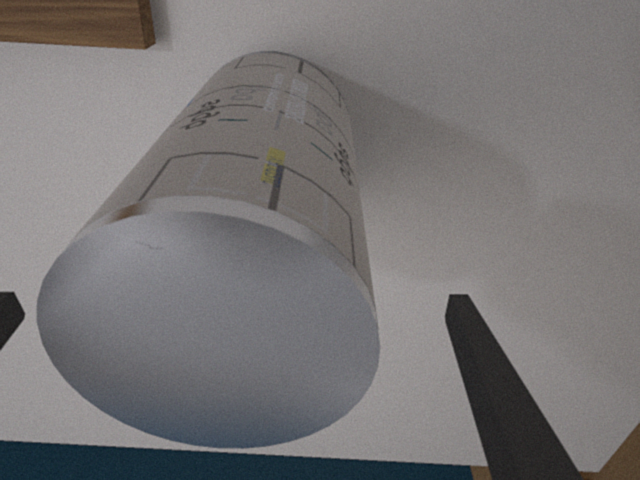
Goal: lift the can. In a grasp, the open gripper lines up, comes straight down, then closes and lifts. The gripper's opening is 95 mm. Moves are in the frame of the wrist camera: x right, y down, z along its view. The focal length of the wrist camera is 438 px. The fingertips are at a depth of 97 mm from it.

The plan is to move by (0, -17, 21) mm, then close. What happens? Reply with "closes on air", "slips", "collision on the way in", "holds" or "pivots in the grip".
holds

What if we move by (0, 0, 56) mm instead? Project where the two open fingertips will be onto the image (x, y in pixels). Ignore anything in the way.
(129, 279) and (400, 281)

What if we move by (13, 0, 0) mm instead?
(80, 302) and (508, 305)

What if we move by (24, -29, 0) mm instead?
(126, 173) and (554, 174)

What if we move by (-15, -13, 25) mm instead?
(26, 243) and (365, 245)

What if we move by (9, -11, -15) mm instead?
(15, 254) and (521, 256)

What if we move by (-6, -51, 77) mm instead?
(135, 148) and (374, 148)
